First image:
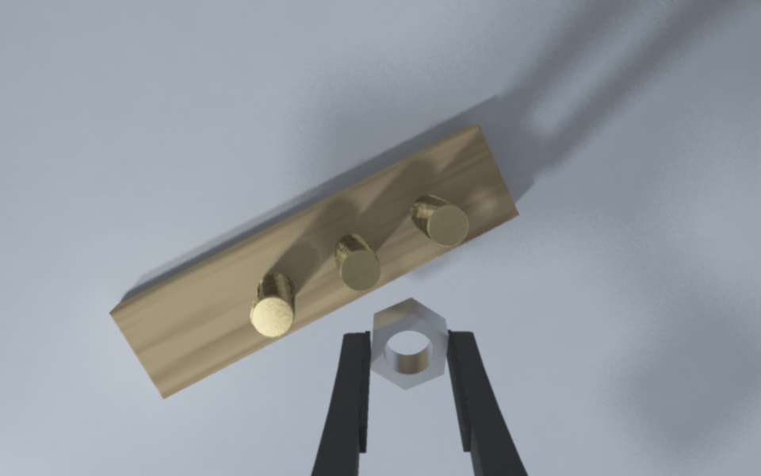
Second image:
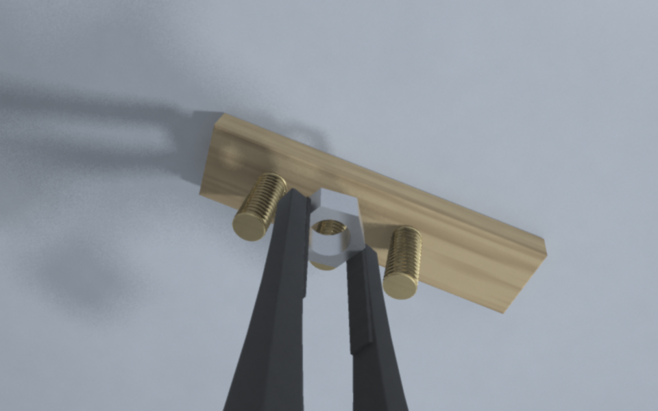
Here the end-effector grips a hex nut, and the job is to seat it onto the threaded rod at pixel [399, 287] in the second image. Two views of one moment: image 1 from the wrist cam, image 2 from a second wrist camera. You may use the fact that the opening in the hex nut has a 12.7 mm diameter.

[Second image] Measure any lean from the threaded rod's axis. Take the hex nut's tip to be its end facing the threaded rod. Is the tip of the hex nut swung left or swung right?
It's swung left.
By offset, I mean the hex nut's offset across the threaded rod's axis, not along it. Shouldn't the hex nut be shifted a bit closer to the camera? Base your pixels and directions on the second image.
No
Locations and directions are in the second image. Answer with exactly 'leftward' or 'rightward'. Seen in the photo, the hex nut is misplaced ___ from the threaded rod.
leftward
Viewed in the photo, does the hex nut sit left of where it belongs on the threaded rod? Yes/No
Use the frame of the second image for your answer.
Yes
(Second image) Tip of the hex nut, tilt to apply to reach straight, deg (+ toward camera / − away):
3°
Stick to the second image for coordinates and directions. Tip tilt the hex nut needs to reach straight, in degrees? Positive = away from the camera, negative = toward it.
-3°
